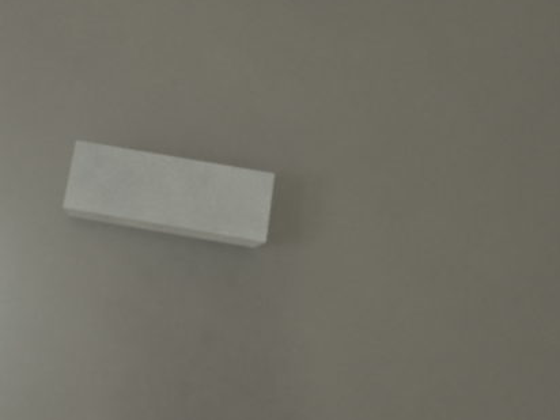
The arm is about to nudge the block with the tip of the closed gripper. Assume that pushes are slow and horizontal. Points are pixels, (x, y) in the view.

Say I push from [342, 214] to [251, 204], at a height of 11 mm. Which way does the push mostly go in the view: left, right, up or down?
left

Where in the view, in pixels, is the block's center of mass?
[167, 195]

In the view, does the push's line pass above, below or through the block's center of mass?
Through it

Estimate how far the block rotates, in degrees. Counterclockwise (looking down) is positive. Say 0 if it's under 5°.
0
